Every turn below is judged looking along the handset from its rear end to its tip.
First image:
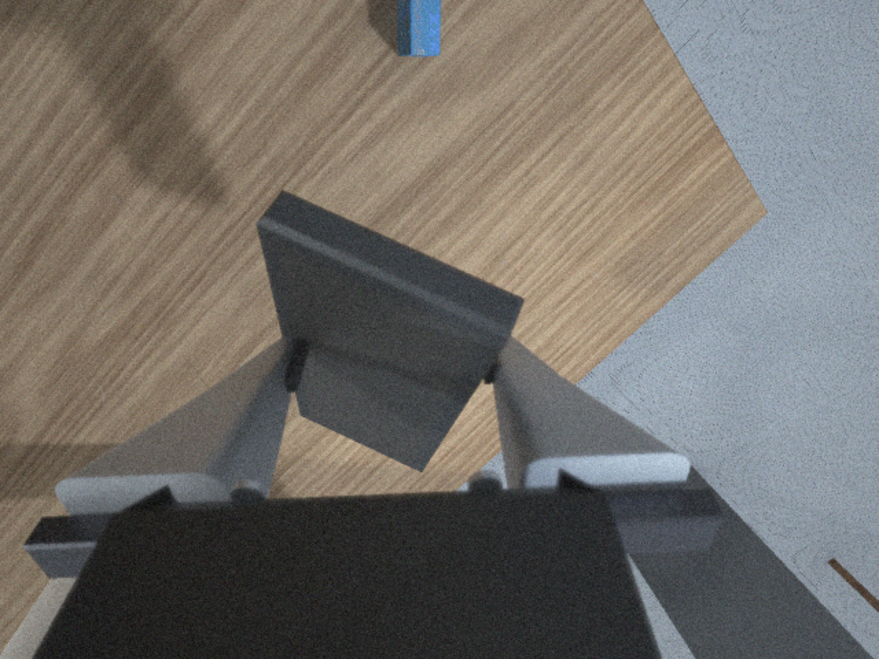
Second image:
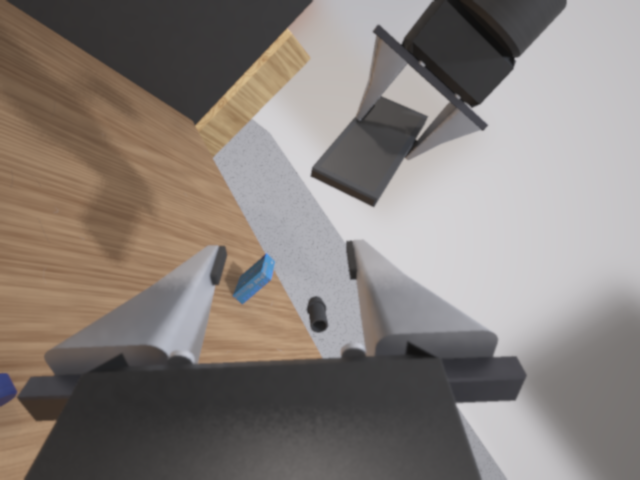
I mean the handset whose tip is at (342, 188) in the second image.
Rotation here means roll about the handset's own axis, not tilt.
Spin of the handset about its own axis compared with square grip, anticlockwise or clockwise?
clockwise
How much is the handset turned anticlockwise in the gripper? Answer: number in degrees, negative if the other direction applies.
-25
